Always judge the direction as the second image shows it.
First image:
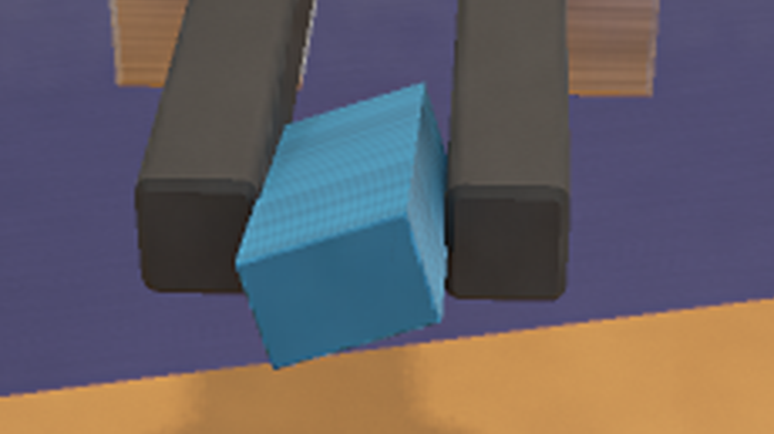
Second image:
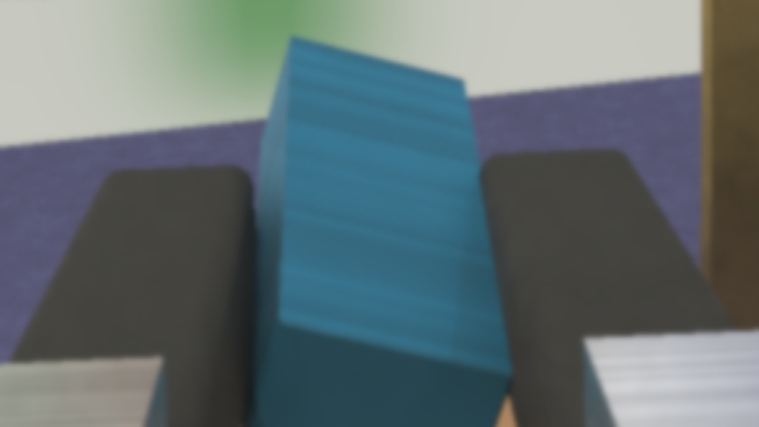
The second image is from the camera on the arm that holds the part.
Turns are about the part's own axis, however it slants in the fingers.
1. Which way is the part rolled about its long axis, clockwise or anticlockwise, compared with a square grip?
clockwise
